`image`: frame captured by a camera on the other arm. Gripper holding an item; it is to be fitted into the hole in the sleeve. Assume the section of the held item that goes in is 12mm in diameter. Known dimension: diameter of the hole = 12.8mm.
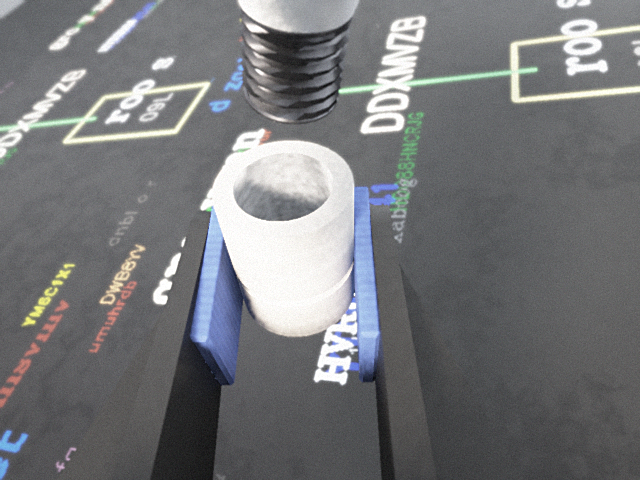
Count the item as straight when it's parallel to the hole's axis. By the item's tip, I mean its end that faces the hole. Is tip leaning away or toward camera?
away
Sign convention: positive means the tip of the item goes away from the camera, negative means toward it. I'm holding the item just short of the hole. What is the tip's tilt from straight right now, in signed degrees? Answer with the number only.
7
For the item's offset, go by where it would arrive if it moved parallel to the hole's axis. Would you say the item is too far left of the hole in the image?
No
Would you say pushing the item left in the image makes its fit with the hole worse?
No
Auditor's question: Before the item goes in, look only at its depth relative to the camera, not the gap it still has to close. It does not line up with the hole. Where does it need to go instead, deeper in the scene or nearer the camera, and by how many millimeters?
Nearer the camera, 7 mm
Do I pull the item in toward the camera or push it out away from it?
Pull it in toward the camera, 7 mm.
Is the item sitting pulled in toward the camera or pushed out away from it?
Pushed out away from the camera, 7 mm.
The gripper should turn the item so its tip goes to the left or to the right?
So the tip goes to the right.
